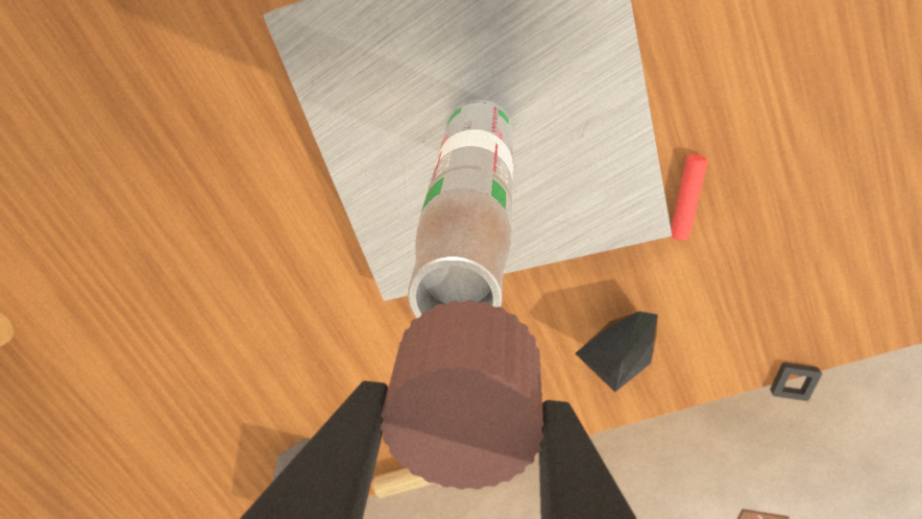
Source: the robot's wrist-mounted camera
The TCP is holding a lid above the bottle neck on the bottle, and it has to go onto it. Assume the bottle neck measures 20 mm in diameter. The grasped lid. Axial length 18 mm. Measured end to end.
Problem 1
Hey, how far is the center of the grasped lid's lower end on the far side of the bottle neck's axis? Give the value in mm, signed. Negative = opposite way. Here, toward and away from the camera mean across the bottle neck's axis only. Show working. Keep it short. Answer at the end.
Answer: Leading end at [468, 359], bottle neck at [454, 299]
Gap along the axis ≈ 24.7 mm
Pushed straight on, it lands at [476, 286]
Its miss has a component of 15.8 px closer to the camera
Scale that way ≈ 4.03 px/mm
Offset = 15.8 / 4.03 = 3.9 mm
Answer: -3.9

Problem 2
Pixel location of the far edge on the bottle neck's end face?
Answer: [450, 335]

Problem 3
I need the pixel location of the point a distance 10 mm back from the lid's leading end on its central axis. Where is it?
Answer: [465, 397]

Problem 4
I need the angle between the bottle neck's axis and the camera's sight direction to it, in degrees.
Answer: 33

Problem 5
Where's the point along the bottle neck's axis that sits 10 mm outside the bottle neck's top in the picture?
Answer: [450, 326]

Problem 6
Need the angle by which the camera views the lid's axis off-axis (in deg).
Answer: 38

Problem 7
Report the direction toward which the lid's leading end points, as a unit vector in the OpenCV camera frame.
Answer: [0.07, -0.49, 0.87]

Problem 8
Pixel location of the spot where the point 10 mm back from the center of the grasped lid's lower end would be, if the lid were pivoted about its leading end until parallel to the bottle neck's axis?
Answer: [465, 397]
